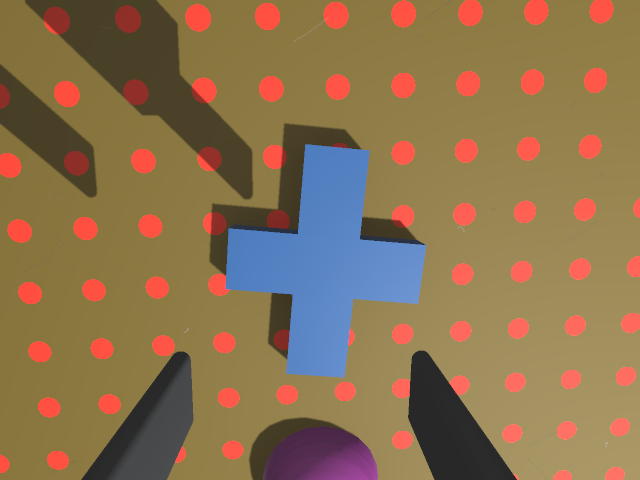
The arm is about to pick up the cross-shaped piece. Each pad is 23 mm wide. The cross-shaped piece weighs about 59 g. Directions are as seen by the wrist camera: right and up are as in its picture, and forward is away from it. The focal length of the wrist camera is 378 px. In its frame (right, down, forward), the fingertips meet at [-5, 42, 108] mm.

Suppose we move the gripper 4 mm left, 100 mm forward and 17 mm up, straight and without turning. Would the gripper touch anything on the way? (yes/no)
yes

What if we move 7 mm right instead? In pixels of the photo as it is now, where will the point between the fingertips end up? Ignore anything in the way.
[325, 386]

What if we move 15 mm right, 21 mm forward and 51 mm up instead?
[350, 213]

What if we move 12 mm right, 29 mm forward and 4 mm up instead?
[339, 344]

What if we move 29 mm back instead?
[296, 439]

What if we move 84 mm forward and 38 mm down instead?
[310, 398]

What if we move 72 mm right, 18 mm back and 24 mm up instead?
[601, 312]

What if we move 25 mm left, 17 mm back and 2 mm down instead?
[193, 422]
